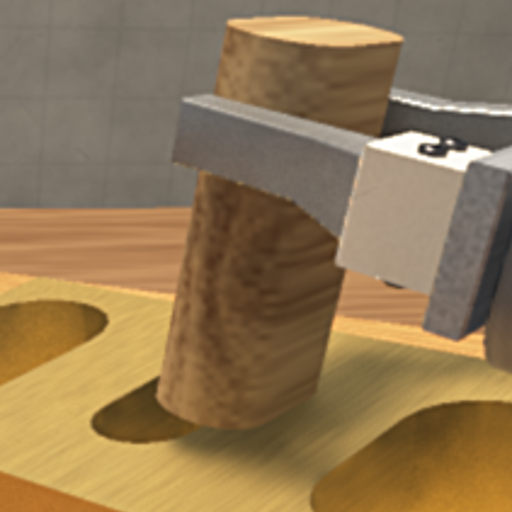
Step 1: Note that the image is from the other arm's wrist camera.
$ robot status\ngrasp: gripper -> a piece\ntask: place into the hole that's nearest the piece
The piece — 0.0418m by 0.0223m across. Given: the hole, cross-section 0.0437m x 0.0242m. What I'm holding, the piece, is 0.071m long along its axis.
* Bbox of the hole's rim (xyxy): [90, 361, 264, 443]
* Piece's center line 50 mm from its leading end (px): (292, 145)
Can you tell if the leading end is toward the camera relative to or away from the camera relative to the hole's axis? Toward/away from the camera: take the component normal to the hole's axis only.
Toward
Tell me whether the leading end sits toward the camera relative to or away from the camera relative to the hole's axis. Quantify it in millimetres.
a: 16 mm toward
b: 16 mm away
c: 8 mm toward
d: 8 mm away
c
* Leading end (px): (238, 391)
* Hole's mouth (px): (178, 400)
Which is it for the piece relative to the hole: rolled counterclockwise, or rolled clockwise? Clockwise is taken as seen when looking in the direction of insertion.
Counterclockwise
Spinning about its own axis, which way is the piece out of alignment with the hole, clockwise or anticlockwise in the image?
It's out anticlockwise.
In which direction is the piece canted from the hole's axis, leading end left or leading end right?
Left
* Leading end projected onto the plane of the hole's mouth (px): (239, 412)
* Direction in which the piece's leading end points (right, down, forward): [-0.13, 0.89, 0.43]
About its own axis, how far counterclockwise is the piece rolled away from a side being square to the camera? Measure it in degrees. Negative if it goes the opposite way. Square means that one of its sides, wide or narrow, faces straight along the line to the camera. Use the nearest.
-26
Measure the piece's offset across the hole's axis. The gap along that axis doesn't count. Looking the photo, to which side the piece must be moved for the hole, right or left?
Left
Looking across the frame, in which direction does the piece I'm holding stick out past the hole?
To the right.
